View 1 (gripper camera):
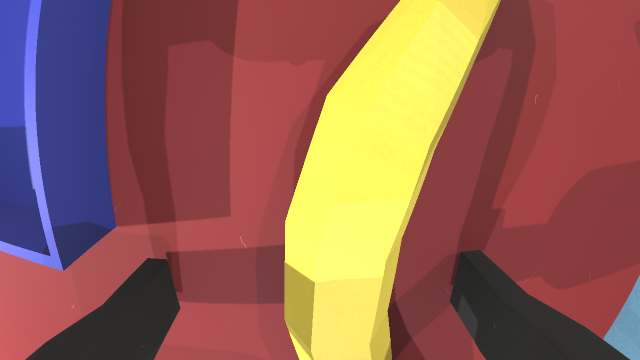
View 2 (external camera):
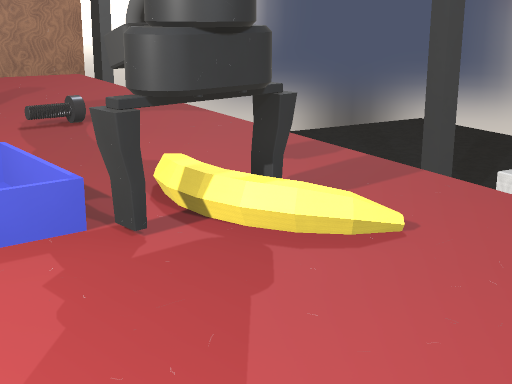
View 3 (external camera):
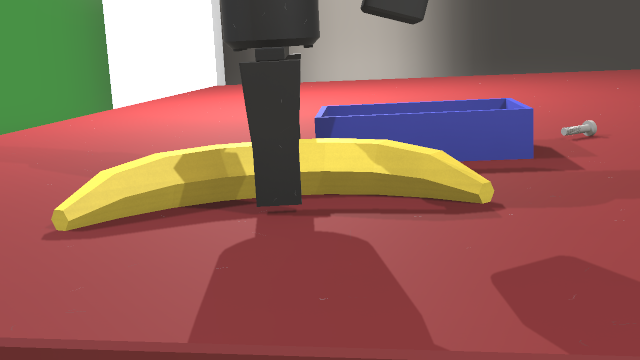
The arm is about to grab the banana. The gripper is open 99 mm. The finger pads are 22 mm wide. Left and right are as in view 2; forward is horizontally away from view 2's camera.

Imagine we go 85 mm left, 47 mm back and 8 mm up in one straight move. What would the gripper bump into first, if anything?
The banana
